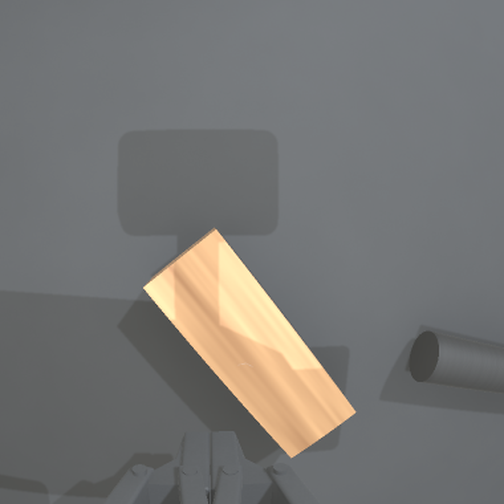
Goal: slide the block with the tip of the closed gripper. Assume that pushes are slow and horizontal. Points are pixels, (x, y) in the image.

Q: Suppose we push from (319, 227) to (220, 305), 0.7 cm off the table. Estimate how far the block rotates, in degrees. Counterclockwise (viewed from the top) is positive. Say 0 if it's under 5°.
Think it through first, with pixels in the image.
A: In the image, it goes mostly left.
The center of mass is at (254, 346). Projected to the push's height, it's at (253, 342).
The push's line passes above the center of mass.
Pushing left, above the center of mass, turns it counterclockwise.
Answer: 38
